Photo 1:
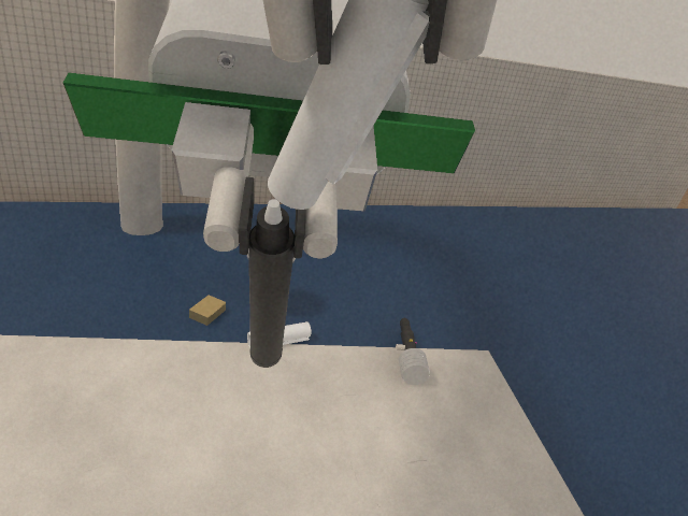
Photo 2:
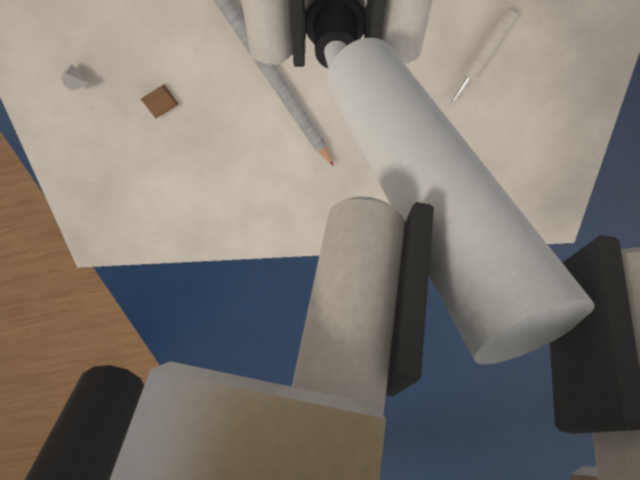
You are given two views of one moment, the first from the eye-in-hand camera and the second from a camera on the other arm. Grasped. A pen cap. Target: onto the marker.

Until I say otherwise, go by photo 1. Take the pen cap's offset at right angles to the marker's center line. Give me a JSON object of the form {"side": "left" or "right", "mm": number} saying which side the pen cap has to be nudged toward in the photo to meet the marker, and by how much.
{"side": "left", "mm": 4}
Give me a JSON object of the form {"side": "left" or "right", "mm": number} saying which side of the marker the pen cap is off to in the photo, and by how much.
{"side": "right", "mm": 4}
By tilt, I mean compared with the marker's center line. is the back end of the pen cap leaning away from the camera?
yes
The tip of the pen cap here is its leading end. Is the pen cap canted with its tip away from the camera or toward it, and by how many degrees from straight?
Tip toward the camera, 7°
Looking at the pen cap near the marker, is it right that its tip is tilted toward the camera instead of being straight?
Yes
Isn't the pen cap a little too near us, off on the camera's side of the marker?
No
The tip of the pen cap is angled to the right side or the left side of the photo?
It is angled to the left side.
